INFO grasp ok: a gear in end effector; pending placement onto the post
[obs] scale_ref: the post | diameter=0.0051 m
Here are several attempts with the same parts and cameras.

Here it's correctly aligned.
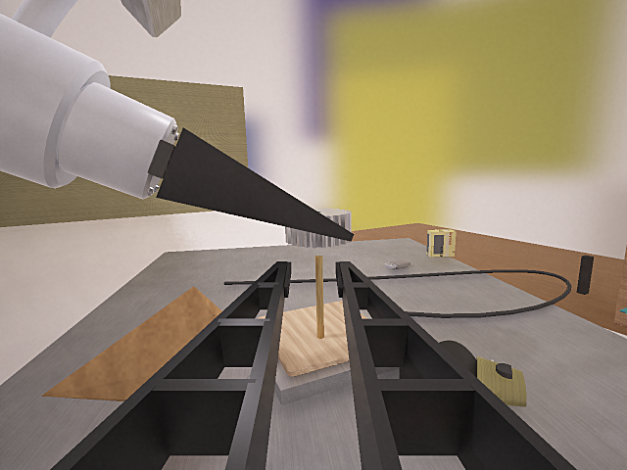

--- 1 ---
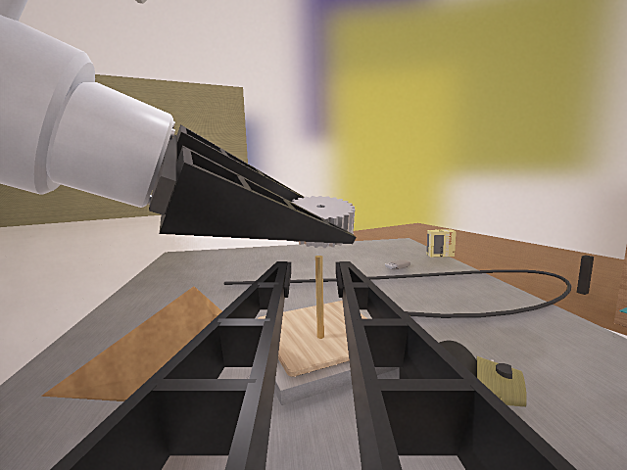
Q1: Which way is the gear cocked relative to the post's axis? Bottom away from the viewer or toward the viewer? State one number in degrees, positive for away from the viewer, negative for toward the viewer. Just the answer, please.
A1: 13
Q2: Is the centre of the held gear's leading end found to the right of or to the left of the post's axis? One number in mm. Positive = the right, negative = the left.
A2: 1
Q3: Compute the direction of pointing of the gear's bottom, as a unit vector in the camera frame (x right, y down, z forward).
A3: [-0.03, 0.91, 0.42]

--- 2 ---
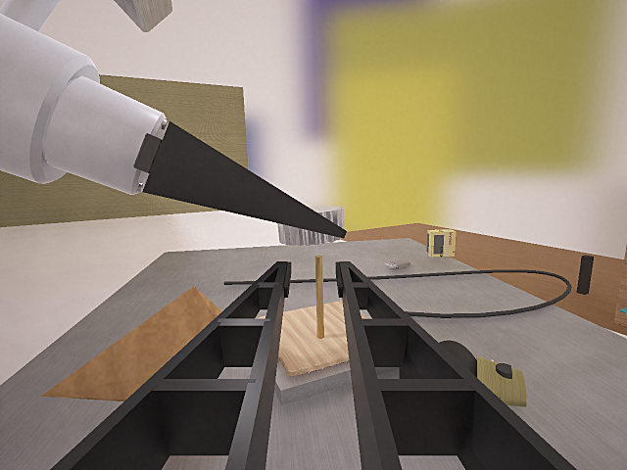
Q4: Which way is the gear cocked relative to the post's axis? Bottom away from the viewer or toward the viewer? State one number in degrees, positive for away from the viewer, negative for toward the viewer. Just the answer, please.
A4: -1
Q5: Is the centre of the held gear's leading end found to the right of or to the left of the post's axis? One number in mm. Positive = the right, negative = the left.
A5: -4
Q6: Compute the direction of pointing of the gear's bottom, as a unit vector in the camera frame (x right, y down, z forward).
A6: [0.09, 0.98, 0.18]

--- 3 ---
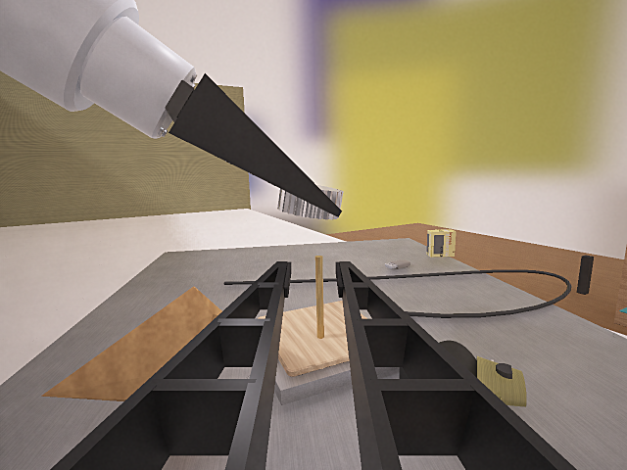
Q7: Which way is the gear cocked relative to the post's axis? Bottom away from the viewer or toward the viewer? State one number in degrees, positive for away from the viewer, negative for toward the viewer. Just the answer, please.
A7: 1
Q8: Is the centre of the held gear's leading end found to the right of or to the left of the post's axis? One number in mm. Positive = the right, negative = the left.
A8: -7
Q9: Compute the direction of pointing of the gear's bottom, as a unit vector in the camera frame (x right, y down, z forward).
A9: [-0.16, 0.96, 0.21]

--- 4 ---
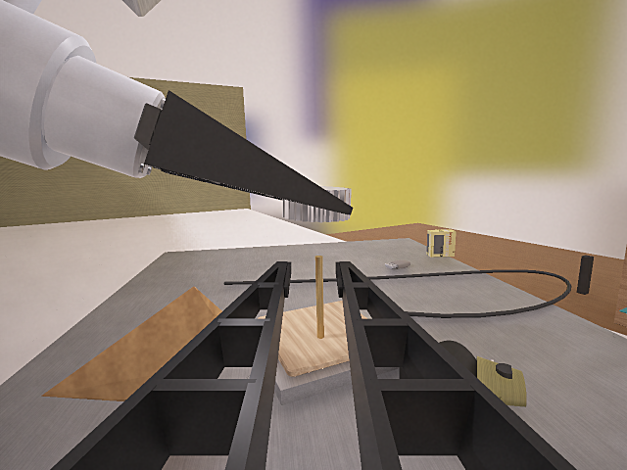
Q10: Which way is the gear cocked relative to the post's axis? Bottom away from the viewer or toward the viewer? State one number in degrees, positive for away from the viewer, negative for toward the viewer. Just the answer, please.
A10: 1
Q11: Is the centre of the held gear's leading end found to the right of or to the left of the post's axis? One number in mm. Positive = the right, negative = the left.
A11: -1
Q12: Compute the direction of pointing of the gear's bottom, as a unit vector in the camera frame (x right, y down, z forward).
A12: [-0.02, 0.98, 0.20]

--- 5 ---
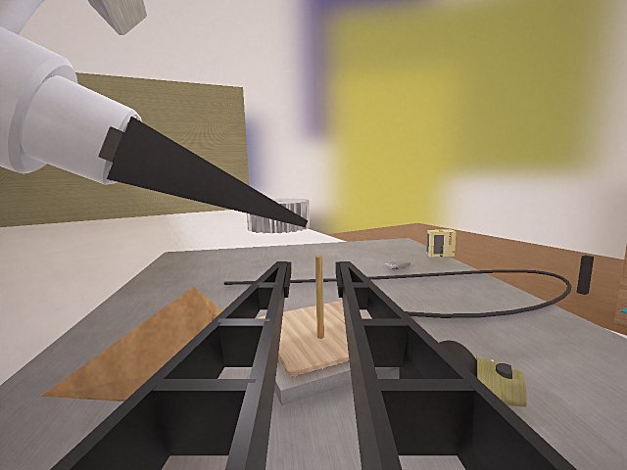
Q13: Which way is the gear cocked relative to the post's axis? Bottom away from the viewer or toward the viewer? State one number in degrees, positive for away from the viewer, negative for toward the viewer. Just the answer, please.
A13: 0
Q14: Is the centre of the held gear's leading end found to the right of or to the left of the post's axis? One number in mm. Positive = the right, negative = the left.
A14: -27
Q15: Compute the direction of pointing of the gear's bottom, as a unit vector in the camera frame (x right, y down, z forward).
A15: [0.03, 0.98, 0.19]

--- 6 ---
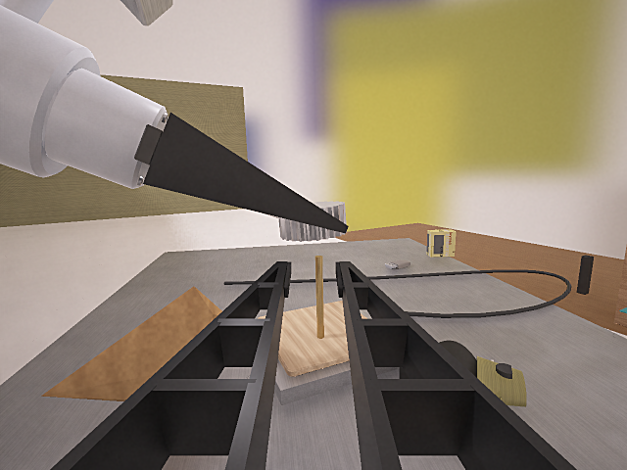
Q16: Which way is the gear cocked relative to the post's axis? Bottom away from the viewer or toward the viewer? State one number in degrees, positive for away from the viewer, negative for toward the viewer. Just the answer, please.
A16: 0
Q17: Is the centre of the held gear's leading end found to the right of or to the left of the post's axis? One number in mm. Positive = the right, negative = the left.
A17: -3
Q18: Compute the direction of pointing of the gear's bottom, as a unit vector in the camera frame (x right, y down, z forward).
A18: [0.09, 0.98, 0.20]

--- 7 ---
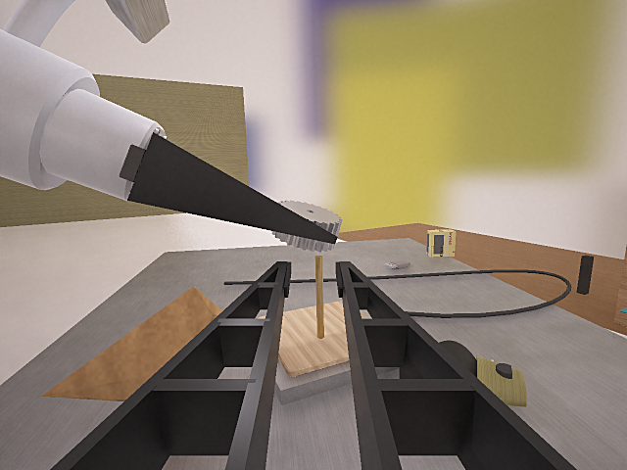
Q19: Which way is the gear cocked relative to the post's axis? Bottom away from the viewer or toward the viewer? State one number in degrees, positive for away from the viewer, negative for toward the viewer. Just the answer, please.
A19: 8
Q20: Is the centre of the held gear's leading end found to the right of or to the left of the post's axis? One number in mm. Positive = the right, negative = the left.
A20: -10
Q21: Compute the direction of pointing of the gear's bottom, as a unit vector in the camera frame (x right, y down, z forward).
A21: [-0.26, 0.91, 0.31]
